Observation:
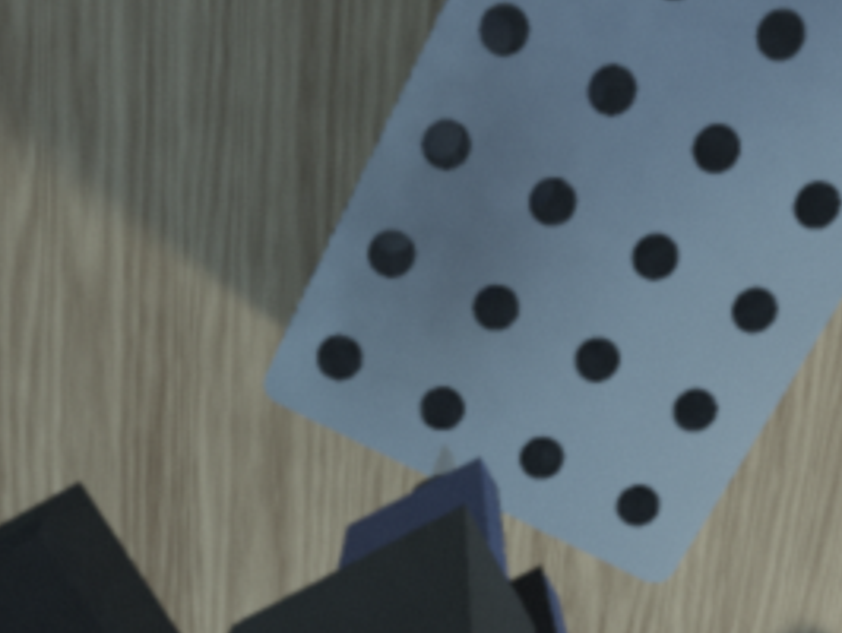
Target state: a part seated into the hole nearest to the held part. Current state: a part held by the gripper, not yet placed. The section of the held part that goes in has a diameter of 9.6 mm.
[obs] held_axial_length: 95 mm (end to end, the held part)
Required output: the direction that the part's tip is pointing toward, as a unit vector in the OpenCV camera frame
[0.00, -0.28, 0.96]
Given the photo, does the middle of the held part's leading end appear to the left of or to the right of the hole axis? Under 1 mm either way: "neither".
neither
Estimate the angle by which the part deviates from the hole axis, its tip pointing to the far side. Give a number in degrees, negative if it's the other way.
2.0
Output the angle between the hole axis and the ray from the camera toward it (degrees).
15.0 degrees
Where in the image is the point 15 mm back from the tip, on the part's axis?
(445, 469)
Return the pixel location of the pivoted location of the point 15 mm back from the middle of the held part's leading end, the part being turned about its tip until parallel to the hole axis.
(448, 471)
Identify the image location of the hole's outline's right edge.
(465, 405)
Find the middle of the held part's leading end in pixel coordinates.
(445, 449)
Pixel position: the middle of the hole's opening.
(442, 408)
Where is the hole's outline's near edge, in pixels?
(439, 386)
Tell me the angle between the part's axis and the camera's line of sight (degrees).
14.9 degrees
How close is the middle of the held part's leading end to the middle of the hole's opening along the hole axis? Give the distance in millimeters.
Hard to tell from nearly end-on: about 22 to 52 mm. A look from the side would settle it.
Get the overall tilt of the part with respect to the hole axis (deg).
2.7 degrees
